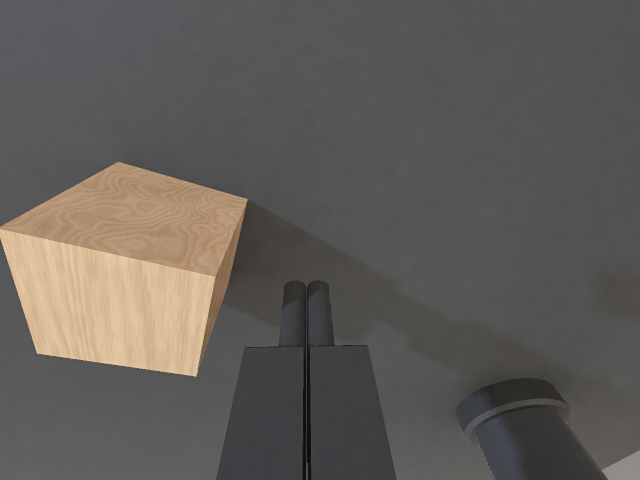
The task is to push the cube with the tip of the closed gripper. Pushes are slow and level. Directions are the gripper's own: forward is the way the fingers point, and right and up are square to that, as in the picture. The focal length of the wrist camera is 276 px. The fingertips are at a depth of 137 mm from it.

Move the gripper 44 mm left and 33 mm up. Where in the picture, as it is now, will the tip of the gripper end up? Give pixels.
[201, 240]

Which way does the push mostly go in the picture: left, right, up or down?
left

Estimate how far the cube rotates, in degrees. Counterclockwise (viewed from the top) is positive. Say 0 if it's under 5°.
25
